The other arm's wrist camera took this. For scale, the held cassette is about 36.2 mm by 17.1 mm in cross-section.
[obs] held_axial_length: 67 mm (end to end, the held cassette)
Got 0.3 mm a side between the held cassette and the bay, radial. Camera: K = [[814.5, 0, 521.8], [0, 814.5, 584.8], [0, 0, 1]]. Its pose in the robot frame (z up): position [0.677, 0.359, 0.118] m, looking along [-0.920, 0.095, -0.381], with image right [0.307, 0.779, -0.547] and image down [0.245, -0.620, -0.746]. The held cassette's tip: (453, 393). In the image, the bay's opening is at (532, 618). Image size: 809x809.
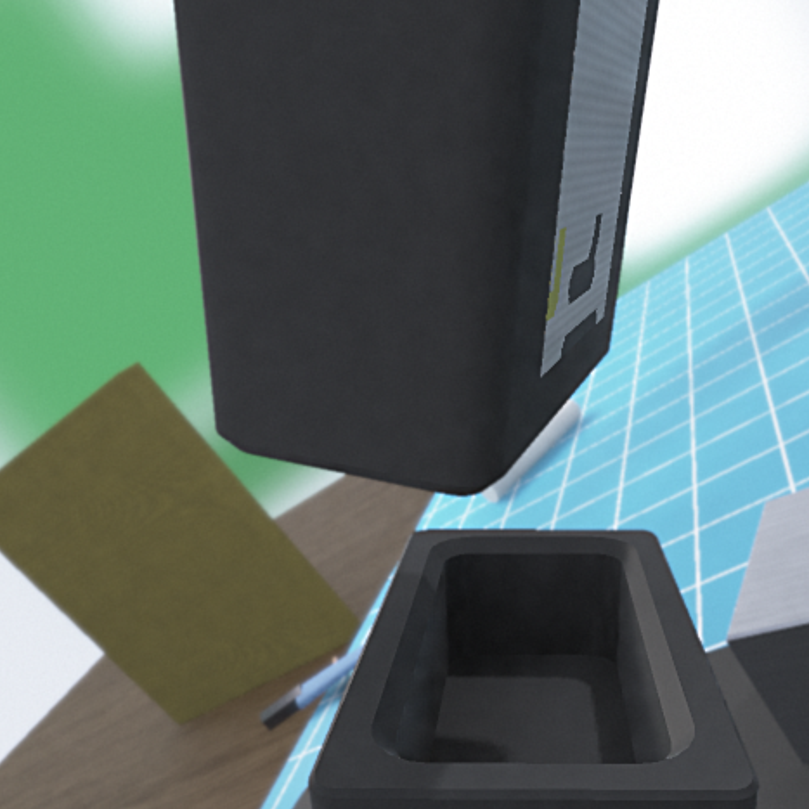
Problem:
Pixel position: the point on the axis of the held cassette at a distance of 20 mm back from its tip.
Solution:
(470, 69)
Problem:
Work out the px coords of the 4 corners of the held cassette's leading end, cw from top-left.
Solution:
(225, 449), (440, 331), (599, 357), (475, 501)
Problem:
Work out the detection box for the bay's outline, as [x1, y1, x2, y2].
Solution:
[385, 540, 680, 751]
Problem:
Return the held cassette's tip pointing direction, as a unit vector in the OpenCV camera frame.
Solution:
[-0.09, 0.86, 0.50]
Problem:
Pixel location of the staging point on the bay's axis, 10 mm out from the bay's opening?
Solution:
(533, 500)
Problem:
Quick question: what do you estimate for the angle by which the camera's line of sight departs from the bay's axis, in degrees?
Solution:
65°
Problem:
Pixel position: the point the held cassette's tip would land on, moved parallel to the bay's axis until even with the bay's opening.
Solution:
(461, 617)
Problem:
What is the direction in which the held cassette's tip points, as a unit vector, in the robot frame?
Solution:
[-0.28, -0.56, -0.78]
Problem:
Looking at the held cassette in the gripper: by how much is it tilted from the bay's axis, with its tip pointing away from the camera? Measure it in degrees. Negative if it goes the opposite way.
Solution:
7
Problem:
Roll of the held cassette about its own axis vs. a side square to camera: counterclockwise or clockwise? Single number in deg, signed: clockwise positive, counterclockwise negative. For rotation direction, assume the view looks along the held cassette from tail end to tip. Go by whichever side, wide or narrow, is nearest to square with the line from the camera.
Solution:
19
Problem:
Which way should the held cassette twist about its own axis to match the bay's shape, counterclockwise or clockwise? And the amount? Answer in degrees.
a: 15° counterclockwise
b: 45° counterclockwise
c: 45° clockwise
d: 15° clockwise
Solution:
a
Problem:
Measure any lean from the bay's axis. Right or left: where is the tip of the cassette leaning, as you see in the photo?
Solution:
left
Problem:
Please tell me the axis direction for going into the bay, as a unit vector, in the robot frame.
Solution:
[-0.13, -0.53, -0.84]
